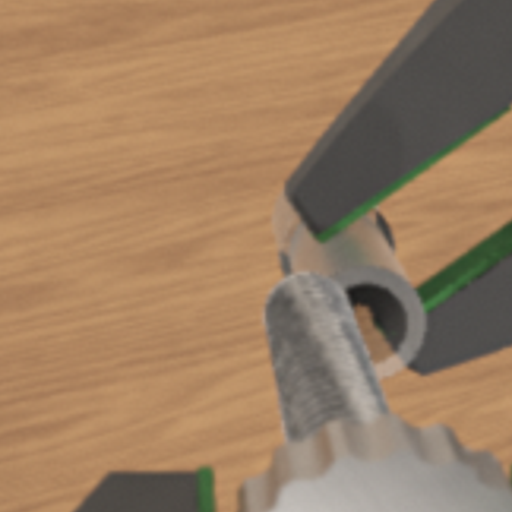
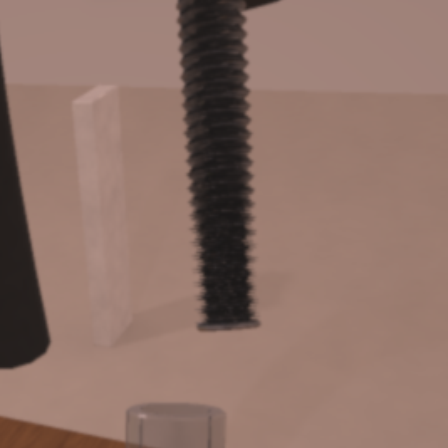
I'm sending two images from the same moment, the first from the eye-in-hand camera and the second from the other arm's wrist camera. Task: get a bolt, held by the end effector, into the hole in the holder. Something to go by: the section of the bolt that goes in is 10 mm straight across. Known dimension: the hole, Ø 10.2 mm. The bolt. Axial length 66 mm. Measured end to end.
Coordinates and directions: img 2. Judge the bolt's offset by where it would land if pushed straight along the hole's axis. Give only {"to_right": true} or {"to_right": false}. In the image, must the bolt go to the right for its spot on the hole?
{"to_right": false}
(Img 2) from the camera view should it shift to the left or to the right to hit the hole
to the left
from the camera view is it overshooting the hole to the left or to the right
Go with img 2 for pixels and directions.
to the right
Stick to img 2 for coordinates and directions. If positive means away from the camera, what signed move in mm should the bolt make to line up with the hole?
-5.2 mm
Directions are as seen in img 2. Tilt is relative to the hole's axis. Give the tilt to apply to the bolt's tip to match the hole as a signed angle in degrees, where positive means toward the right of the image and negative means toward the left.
-5°
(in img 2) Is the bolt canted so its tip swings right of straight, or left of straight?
Right
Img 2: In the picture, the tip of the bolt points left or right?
right
